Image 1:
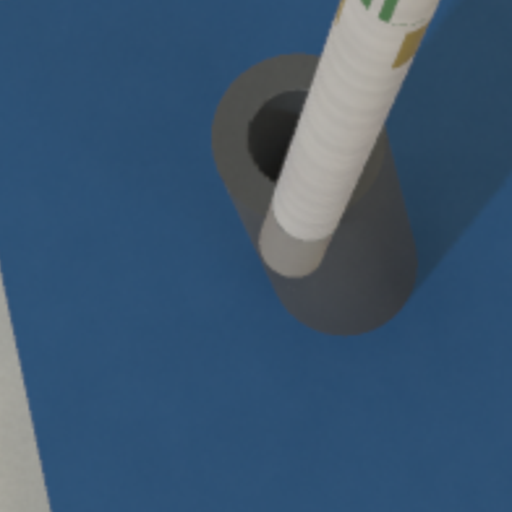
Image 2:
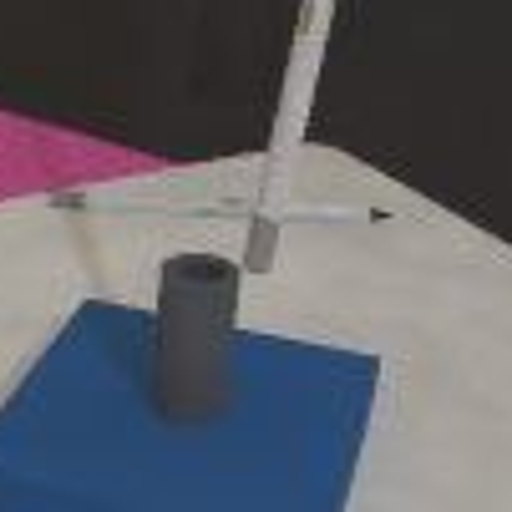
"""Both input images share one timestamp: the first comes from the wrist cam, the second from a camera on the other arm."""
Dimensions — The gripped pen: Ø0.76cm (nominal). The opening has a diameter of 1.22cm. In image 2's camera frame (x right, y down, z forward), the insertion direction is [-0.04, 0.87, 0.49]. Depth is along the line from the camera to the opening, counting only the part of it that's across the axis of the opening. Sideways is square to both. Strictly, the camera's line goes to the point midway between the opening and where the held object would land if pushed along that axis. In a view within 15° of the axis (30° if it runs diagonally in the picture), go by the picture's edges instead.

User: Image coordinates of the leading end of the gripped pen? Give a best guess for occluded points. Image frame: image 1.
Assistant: (290, 248)
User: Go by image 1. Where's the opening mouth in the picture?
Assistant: (298, 138)
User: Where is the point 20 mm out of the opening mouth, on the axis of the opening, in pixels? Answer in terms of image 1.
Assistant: (271, 62)
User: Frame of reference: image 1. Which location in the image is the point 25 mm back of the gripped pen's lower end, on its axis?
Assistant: (320, 172)
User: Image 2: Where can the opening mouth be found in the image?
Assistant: (200, 270)
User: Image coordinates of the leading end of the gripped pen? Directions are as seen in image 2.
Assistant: (254, 270)
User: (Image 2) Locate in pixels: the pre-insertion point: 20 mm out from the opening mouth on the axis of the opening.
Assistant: (206, 200)
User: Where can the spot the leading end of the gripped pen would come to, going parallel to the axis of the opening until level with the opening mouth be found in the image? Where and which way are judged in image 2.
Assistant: (253, 287)
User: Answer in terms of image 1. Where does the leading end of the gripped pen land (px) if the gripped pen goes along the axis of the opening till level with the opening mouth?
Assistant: (296, 262)
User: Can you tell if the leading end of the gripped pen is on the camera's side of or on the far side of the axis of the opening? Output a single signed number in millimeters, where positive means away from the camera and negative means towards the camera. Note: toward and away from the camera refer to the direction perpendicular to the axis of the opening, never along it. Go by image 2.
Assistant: -6.3
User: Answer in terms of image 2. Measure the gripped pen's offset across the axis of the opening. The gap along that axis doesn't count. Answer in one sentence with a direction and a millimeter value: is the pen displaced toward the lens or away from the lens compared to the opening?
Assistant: It is displaced 6.3 mm toward the lens.
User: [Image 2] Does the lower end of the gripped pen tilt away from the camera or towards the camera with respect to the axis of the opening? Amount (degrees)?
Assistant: 14.1° towards
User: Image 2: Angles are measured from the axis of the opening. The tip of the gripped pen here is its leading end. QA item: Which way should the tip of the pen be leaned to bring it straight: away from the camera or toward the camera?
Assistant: The tip should be leaned 14.1° away from the camera.
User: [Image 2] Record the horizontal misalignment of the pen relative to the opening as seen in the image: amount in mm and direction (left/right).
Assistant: 14.0 mm right
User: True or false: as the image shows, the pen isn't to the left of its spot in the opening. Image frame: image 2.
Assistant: True
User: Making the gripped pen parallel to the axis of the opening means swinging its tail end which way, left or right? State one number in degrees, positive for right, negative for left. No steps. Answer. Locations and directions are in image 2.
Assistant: -7.9
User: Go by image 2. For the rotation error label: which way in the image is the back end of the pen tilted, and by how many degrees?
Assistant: Right, 7.9°
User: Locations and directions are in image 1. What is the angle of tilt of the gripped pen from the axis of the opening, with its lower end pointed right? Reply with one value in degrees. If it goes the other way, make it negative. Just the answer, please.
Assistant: -14.3
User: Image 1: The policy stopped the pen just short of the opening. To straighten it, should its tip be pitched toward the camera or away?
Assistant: Its tip should be pitched toward the camera.
